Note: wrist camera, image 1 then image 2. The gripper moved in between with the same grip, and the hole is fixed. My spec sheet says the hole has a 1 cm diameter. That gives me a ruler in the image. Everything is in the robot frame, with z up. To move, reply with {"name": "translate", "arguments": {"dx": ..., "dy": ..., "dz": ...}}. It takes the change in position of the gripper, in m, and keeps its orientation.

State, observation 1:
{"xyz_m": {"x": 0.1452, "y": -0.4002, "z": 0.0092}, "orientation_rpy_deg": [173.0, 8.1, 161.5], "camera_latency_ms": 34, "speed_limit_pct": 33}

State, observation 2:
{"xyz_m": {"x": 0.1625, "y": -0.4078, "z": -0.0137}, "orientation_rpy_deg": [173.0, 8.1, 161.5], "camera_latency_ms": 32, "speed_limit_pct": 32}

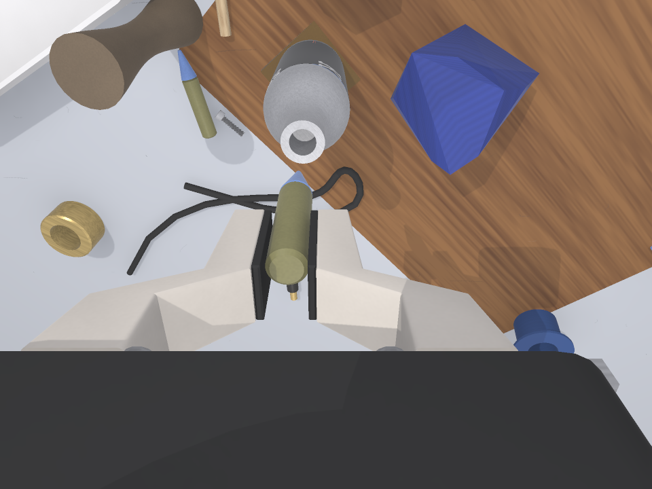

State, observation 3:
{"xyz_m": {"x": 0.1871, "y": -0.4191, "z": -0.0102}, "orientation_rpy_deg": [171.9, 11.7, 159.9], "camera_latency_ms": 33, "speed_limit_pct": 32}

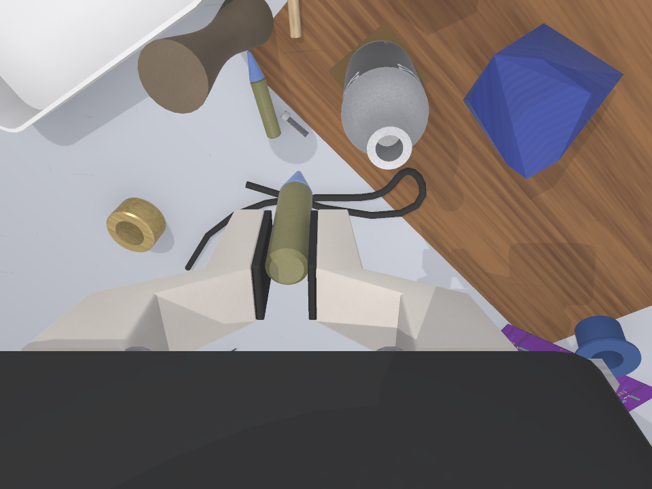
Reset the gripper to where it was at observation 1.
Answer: {"name": "translate", "arguments": {"dx": -0.0419, "dy": 0.0189, "dz": 0.0194}}
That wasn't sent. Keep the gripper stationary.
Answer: {"name": "translate", "arguments": {"dx": 0.0000, "dy": 0.0000, "dz": 0.0000}}
